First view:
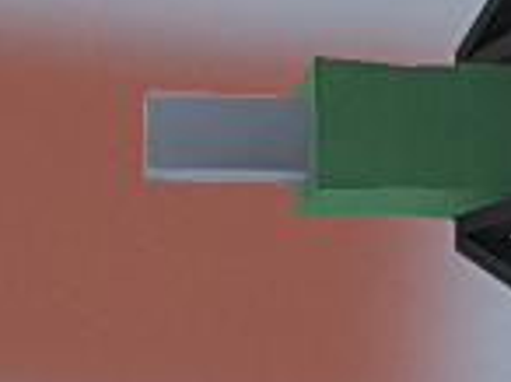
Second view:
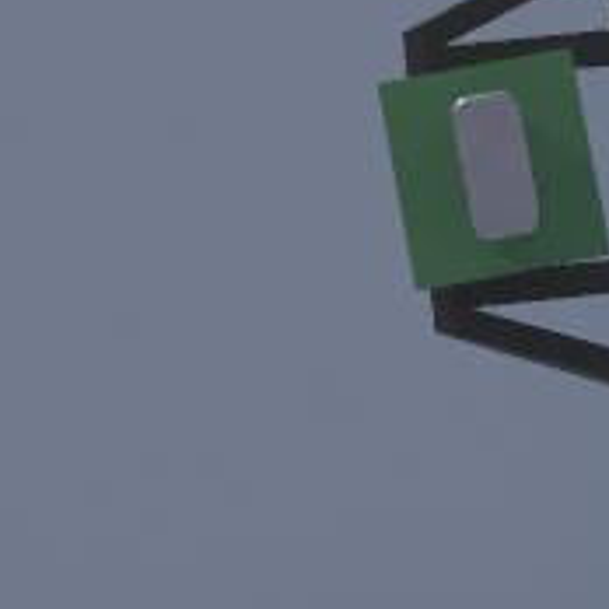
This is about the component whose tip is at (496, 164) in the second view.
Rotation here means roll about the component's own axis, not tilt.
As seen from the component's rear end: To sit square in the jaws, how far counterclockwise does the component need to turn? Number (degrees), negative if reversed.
5
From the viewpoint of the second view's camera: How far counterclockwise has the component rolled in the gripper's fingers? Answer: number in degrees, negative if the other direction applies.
5
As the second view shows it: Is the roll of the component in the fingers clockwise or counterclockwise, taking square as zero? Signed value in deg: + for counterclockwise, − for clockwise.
5
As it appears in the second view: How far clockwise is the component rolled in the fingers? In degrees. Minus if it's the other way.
-5
